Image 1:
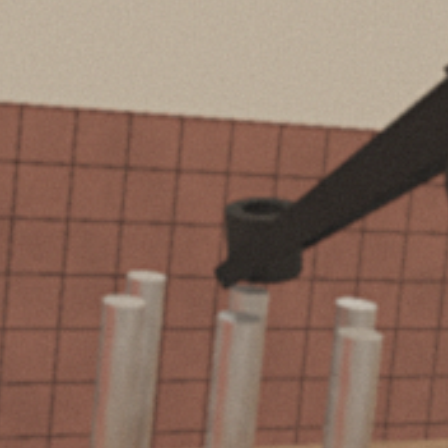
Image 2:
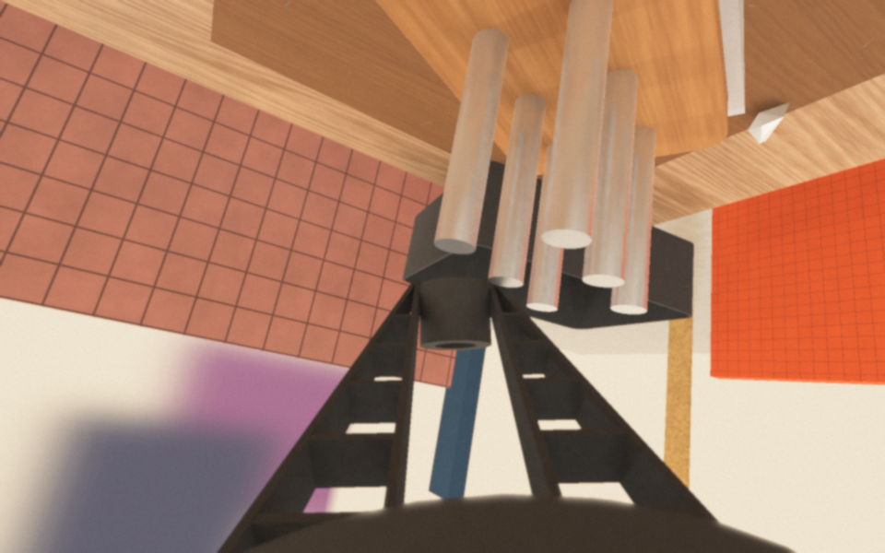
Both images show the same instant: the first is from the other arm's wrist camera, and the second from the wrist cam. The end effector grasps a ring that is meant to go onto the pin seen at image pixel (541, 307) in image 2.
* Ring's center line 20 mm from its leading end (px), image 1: [263, 209]
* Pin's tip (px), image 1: [146, 276]

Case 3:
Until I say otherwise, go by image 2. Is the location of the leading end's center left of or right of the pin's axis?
Left

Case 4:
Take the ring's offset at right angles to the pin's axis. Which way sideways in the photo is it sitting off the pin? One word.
left
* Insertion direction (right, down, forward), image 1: [-0.09, 0.99, 0.06]
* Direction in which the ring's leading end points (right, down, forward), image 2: [-0.02, -0.96, 0.28]
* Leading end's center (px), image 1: [264, 270]
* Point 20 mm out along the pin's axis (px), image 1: [152, 210]
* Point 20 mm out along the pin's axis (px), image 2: [535, 359]

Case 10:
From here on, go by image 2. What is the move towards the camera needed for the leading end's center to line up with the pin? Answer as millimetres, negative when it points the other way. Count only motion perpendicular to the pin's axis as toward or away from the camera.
-21

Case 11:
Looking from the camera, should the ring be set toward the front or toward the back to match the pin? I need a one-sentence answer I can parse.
It should be set toward the back.
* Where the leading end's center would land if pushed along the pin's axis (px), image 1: [263, 277]
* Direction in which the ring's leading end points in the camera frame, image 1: [0.03, 0.98, 0.21]
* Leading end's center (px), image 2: [454, 286]
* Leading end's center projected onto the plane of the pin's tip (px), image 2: [455, 279]

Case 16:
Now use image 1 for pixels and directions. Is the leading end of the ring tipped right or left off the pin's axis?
Right

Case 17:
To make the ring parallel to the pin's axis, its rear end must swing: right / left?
Right
